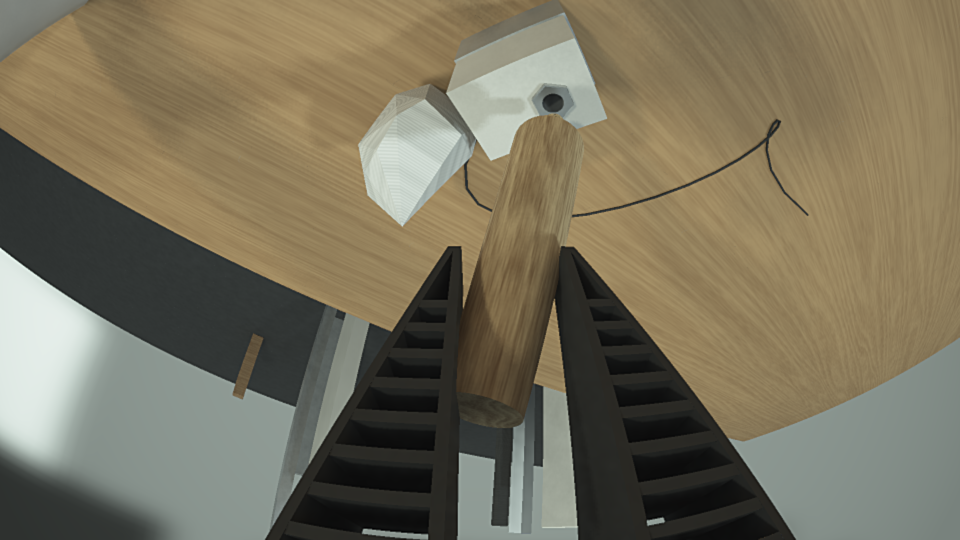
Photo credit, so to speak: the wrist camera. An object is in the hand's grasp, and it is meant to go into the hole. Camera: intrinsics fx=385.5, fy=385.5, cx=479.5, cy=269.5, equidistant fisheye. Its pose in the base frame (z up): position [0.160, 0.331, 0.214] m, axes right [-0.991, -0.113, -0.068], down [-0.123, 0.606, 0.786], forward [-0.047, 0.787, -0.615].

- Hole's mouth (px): (553,103)
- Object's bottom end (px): (554,122)
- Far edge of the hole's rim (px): (554,112)
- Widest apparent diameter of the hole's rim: 22 px
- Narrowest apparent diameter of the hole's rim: 19 px
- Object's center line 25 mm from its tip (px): (546,155)
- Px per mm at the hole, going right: 2.5
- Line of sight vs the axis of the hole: 27 degrees
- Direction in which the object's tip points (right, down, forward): [0.25, -0.73, 0.63]
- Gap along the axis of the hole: 12.4 mm
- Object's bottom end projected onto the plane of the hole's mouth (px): (551,107)
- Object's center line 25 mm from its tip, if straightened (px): (560,160)

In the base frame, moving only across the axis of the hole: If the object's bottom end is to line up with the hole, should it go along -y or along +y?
-y

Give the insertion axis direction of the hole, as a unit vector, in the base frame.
[0.00, 0.00, -1.00]

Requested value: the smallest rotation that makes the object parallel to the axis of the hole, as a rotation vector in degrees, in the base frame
[-1, -11, 0]

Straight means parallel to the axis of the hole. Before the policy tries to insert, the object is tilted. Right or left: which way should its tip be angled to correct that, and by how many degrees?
Left, 10 degrees

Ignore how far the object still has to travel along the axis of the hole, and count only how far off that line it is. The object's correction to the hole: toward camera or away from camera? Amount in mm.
Toward camera, 1.7 mm.

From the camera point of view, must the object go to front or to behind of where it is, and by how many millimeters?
To front, 1.7 mm

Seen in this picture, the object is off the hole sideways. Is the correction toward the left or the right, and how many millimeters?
Toward the right, 0.9 mm

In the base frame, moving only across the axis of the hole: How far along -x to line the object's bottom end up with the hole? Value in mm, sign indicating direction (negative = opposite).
0.2

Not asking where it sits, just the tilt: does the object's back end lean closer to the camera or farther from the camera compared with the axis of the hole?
Closer
